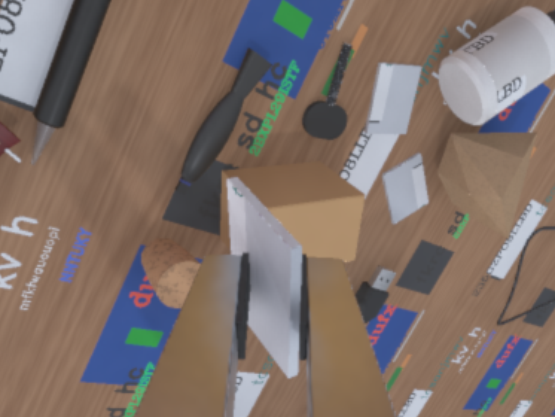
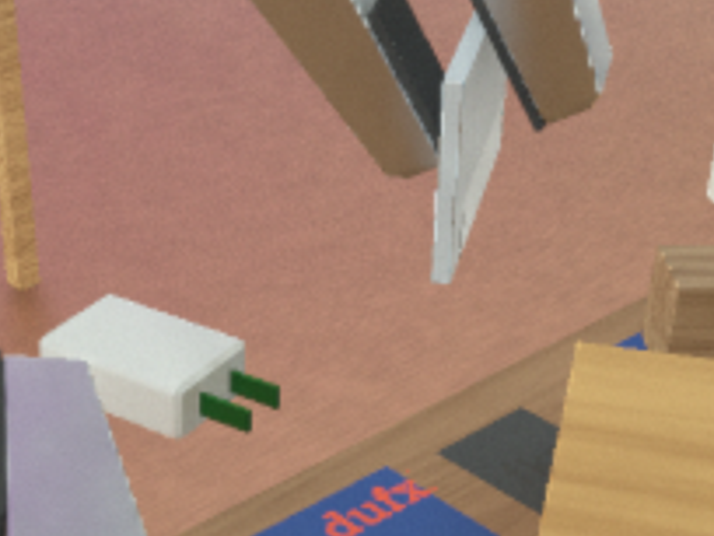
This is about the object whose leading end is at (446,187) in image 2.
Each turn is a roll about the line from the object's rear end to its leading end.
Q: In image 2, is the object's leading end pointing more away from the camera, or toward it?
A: toward
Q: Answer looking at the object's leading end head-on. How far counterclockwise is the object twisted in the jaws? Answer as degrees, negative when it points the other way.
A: -29.6
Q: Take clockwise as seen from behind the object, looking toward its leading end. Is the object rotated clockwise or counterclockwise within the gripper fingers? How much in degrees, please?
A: 29.6° counterclockwise
